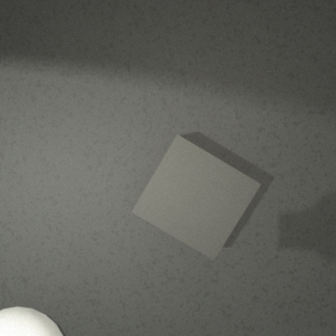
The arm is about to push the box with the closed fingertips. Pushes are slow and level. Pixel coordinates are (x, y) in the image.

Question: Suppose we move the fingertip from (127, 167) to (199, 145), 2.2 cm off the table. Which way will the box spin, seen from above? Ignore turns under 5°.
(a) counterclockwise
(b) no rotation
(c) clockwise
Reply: c
